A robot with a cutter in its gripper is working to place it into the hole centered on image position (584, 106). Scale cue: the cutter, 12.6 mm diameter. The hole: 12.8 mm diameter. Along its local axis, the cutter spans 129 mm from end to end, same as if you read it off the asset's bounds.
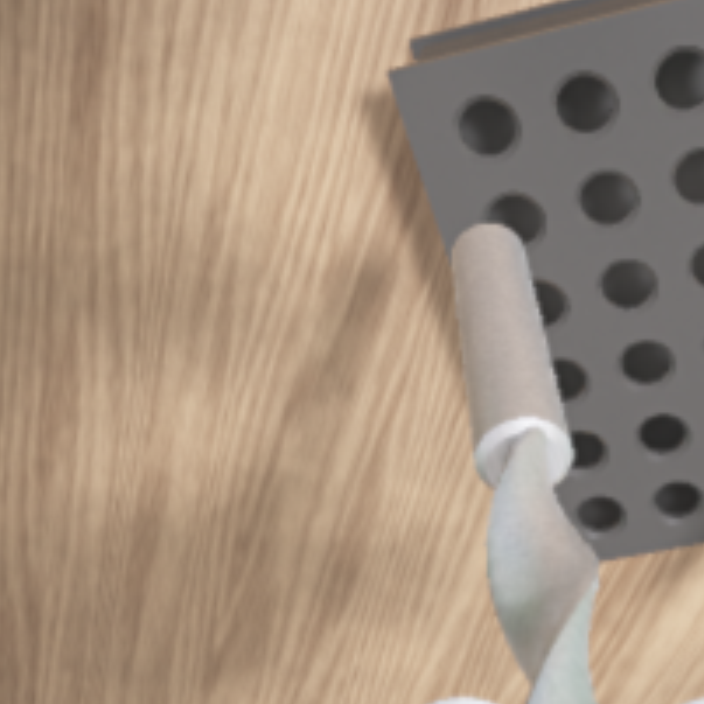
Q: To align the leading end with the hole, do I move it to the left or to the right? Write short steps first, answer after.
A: Leading end at [487, 254], hole at [584, 106]
Gap along the axis ≈ 66.4 mm
Pushed straight in, it lands at [512, 139]
Its miss has a component of 67.8 px to the left
Scale that way ≈ 4.46 px/mm
Offset = 67.8 / 4.46 = 15.2 mm
=> Right

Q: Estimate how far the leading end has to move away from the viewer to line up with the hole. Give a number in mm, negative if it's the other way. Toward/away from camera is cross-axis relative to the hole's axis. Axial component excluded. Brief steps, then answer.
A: Leading end at [487, 254], hole at [584, 106]
Gap along the axis ≈ 66.4 mm
Pushed straight in, it lands at [512, 139]
Its miss has a component of 42.1 px away from the viewer
Scale that way ≈ 4.47 px/mm
Offset = 42.1 / 4.47 = 9.4 mm
=> -9.4

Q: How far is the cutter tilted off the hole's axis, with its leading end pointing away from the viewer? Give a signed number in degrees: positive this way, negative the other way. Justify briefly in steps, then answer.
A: Leading end at [487, 254]
50 mm back along its center line: [518, 426]
If it were straight, that would be at [455, 405]
The difference has a component of 16.5 px away from the viewer
At about 6.43 px/mm, that's 16.5 / 6.43 = 2.6 mm
Its back end leans asin(2.6 / 50) = 3° that way, so its leading end points toward the viewer
=> -3

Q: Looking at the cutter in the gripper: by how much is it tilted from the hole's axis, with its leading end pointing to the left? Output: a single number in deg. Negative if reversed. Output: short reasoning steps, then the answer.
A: Leading end at [487, 254]
50 mm back along its center line: [518, 426]
If it were straight, that would be at [455, 405]
The difference has a component of 64.1 px to the right
At about 7.65 px/mm, that's 64.1 / 7.65 = 8.4 mm
Its back end leans asin(8.4 / 50) = 10° that way, so its leading end points to the left
=> 10

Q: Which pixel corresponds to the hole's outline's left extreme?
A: [555, 102]

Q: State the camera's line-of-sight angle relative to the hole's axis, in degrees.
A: 15

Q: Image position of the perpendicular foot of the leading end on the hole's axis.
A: [583, 214]
